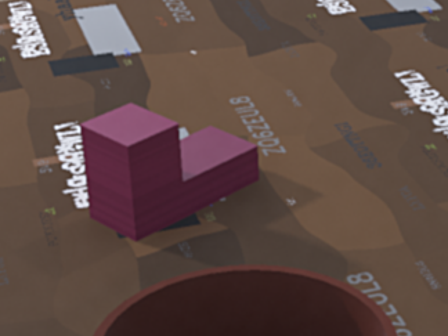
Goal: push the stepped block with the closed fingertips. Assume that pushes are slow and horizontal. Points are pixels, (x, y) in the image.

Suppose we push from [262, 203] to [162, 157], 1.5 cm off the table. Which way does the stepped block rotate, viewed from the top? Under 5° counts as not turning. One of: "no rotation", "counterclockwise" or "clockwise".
counterclockwise
